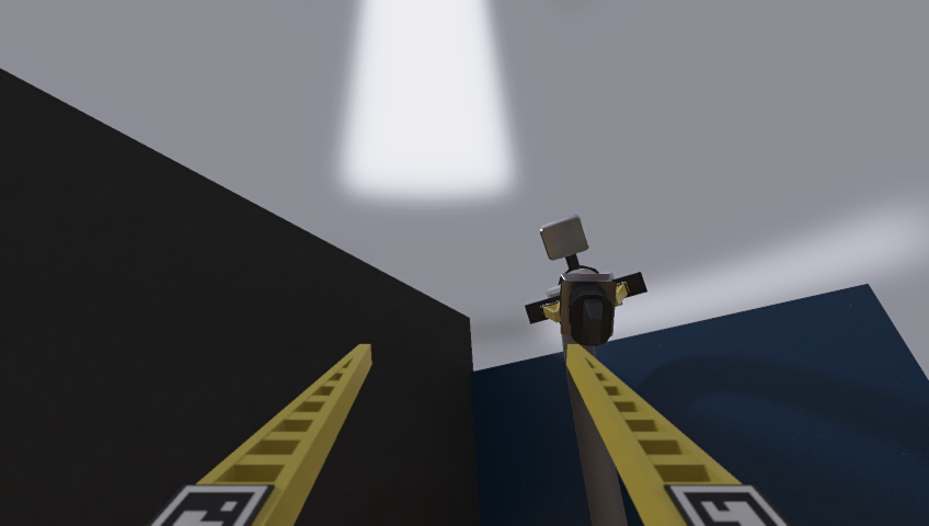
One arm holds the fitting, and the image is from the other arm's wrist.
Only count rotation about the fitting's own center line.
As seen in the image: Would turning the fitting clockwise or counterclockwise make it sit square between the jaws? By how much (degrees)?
19° counterclockwise
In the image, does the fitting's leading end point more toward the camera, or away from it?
toward
